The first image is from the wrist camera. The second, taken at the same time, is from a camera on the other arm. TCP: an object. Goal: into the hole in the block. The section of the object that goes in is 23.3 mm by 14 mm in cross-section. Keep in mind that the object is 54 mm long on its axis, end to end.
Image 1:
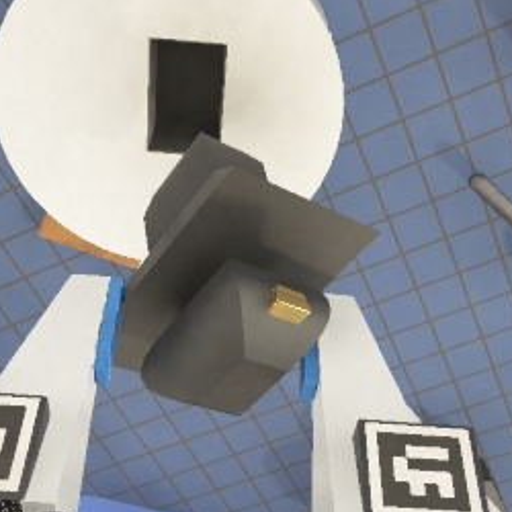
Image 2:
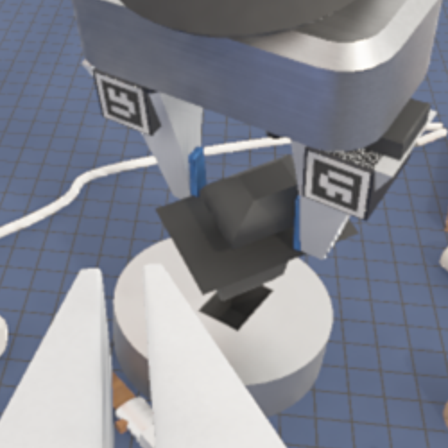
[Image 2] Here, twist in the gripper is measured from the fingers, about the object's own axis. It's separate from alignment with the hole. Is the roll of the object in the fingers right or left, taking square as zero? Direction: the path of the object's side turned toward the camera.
Left

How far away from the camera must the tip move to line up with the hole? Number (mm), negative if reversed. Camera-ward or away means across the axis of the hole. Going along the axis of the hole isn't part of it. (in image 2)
9

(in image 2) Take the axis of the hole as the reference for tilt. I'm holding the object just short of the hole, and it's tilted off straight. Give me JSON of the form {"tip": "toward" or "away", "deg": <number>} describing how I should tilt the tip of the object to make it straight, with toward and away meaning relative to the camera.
{"tip": "toward", "deg": 18}

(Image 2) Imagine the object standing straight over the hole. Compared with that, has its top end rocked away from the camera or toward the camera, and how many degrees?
Toward the camera, 18 degrees.

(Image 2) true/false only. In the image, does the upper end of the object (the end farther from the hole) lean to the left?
false

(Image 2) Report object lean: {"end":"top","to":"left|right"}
{"end":"top","to":"right"}

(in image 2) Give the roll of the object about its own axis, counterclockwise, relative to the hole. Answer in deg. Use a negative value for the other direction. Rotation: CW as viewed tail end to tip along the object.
-29

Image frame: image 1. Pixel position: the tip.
(198, 174)

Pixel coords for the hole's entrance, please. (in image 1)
(185, 99)

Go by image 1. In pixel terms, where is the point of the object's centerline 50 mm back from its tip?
(239, 366)

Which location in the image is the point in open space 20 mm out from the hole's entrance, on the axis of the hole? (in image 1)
(180, 135)

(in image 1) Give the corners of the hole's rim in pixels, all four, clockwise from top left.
(151, 39), (225, 45), (217, 155), (148, 149)

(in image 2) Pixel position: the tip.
(240, 277)

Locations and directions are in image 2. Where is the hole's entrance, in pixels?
(236, 300)

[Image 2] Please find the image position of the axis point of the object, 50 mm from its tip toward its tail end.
(265, 189)

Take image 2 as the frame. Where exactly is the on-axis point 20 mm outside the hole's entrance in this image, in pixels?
(242, 258)

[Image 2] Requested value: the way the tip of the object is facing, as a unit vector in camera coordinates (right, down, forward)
[-0.02, 0.47, 0.88]

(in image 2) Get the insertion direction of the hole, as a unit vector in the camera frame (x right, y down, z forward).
[-0.02, 0.72, 0.69]

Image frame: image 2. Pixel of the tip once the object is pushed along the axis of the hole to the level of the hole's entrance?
(234, 318)

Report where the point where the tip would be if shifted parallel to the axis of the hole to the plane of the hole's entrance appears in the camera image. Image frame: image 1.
(202, 136)

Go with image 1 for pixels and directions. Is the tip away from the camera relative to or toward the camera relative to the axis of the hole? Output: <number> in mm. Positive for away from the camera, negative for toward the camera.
8

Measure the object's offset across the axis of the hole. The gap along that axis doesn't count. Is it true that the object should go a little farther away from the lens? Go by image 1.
No
